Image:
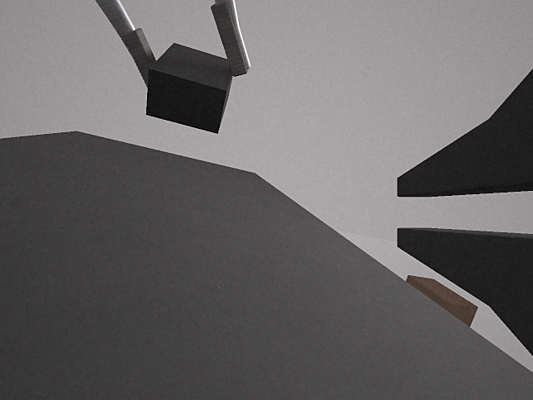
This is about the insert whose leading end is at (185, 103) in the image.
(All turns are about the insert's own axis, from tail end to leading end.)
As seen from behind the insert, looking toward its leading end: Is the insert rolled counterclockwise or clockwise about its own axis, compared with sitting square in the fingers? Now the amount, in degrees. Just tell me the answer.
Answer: 32° counterclockwise
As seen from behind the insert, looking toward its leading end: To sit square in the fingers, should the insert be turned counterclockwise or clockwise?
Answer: Clockwise
